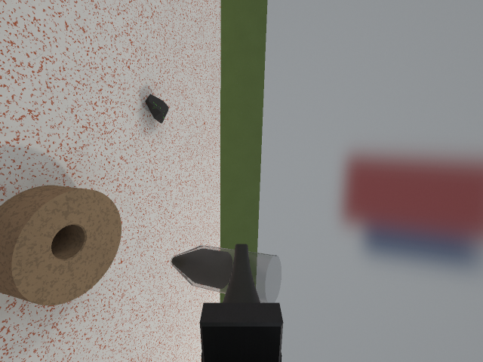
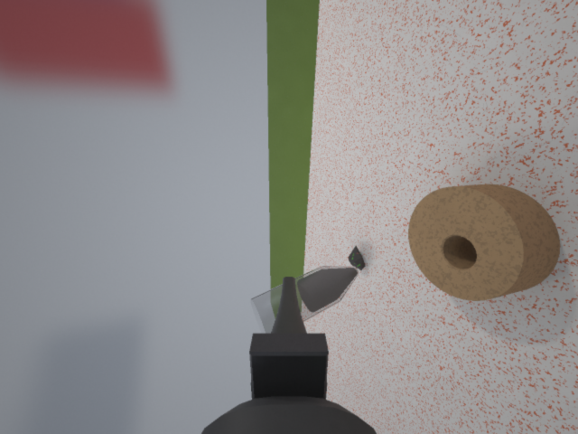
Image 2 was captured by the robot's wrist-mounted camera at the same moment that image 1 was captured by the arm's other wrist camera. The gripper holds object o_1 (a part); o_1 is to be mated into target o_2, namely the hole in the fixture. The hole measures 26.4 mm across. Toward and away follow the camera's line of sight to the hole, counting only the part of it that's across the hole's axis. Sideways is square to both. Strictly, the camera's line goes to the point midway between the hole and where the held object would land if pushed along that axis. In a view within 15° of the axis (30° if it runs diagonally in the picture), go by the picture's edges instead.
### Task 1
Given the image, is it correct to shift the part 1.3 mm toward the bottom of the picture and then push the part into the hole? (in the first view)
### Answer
Not yet. Swing the part's back end 14° to the far side, pivoting on its tip. Then make that move, and guide it straight in.
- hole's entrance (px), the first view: (70, 241)
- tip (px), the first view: (173, 260)
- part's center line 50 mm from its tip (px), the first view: (238, 272)
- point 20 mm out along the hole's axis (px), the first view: (90, 246)
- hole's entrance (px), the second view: (457, 252)
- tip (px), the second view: (355, 270)
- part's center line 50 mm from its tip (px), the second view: (291, 302)
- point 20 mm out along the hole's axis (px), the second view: (437, 255)
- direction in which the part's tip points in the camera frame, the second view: [0.88, -0.30, 0.37]
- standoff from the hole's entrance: 90.7 mm
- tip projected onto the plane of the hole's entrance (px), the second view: (456, 252)
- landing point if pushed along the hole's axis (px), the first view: (71, 240)
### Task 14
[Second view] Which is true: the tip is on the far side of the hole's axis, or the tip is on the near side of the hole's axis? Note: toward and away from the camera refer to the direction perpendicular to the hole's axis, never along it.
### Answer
far side
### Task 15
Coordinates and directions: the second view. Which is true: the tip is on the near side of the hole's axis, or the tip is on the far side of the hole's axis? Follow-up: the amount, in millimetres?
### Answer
far side, 1.3 mm
